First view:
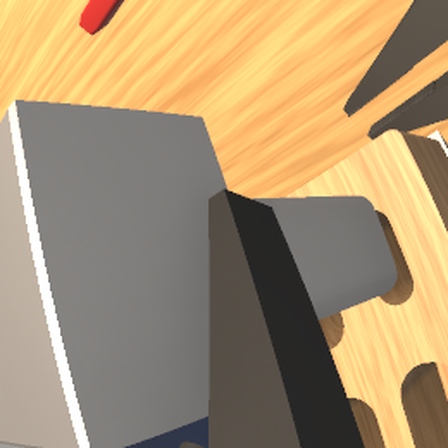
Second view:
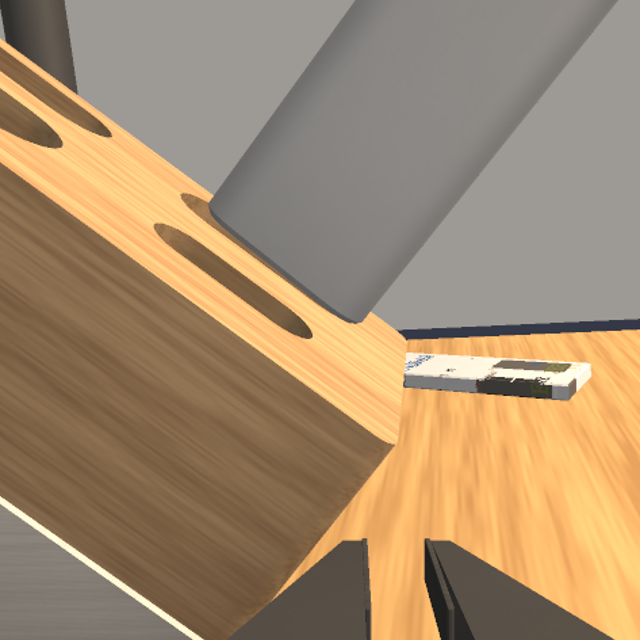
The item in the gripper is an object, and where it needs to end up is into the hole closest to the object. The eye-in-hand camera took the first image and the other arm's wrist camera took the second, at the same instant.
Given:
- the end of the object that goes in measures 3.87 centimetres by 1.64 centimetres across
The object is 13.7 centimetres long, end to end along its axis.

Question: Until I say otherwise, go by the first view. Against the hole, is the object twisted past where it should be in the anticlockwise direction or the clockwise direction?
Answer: clockwise

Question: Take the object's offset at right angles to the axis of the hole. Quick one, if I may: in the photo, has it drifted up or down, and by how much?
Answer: Up, 6.4 mm

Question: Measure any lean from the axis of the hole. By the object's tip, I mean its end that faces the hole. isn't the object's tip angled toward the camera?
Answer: yes

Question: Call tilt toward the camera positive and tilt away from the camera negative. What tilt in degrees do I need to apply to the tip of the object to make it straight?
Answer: -2°

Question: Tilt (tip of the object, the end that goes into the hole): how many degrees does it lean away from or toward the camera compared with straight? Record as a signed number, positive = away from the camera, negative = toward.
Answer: -2°
